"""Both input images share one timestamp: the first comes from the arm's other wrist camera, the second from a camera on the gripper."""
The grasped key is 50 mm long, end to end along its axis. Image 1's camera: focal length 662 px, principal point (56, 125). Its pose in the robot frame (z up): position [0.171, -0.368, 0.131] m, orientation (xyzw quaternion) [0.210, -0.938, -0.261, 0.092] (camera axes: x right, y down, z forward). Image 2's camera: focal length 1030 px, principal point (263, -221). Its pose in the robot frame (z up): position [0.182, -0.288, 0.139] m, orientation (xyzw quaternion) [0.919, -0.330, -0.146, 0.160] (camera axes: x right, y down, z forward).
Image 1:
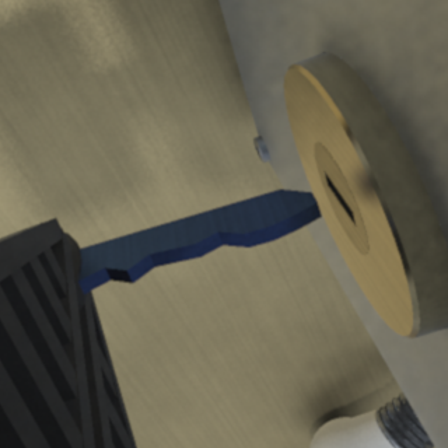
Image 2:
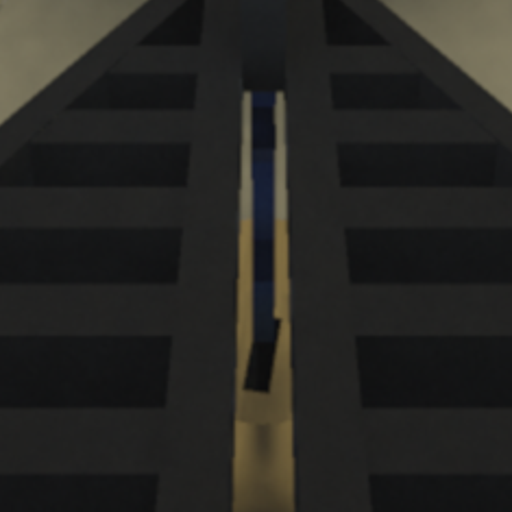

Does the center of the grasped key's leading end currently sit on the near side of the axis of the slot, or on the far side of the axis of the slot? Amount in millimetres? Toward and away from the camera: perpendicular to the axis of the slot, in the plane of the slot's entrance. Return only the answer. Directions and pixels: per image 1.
0 mm
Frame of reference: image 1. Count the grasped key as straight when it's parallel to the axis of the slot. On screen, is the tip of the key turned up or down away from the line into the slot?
down
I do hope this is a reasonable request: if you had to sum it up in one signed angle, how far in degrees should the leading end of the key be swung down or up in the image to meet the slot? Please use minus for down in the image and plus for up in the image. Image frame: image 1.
+3°
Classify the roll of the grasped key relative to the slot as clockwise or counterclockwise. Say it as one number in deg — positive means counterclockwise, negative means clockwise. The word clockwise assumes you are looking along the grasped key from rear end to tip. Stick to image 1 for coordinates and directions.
9
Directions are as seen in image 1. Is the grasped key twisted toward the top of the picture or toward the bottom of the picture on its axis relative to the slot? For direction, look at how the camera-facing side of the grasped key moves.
up
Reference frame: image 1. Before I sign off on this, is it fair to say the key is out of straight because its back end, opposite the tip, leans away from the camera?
Yes
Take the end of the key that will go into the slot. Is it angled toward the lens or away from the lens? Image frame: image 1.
Toward the lens
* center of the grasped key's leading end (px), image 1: (317, 204)
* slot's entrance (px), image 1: (340, 197)
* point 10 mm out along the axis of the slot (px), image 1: (251, 227)
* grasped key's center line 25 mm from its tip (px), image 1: (105, 265)
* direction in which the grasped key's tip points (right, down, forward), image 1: [0.92, -0.32, -0.23]
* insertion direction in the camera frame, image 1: [0.92, -0.35, -0.15]
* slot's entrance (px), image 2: (262, 353)
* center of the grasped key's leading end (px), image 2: (263, 331)
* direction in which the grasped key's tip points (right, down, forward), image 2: [0.00, 0.95, 0.32]
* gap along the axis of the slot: 2 mm
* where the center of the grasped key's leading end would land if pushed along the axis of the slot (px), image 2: (263, 351)
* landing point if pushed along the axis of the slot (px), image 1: (339, 196)
